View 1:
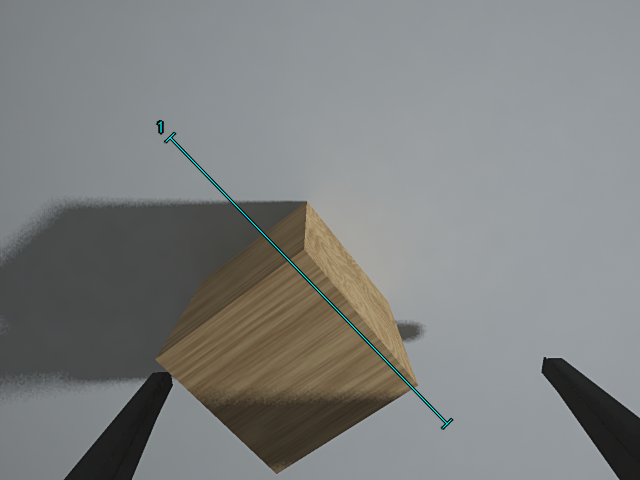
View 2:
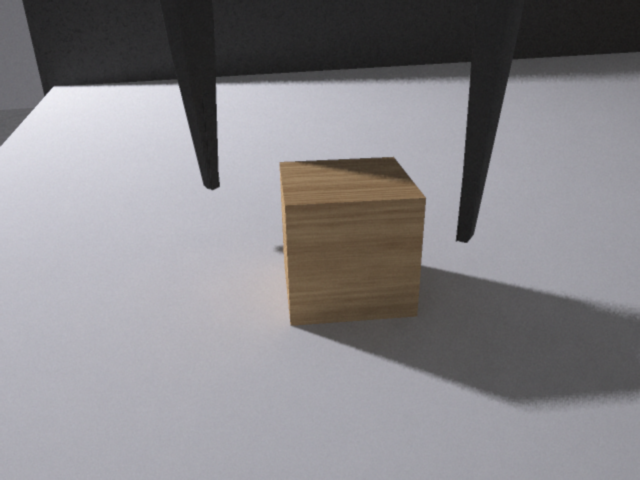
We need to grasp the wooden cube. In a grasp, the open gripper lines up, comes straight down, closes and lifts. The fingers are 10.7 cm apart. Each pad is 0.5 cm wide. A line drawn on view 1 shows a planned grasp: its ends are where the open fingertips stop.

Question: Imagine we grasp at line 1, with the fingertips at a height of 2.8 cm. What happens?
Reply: It's held firmly, and lifts cleanly.

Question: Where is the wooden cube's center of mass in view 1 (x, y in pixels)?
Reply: [293, 325]
